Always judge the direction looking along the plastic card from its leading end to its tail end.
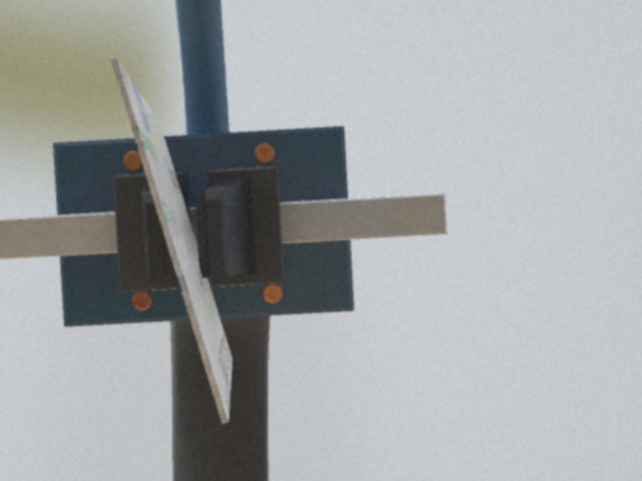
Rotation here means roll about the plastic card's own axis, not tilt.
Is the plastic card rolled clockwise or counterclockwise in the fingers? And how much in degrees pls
14 degrees counterclockwise
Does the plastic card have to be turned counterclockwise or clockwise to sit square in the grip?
Clockwise
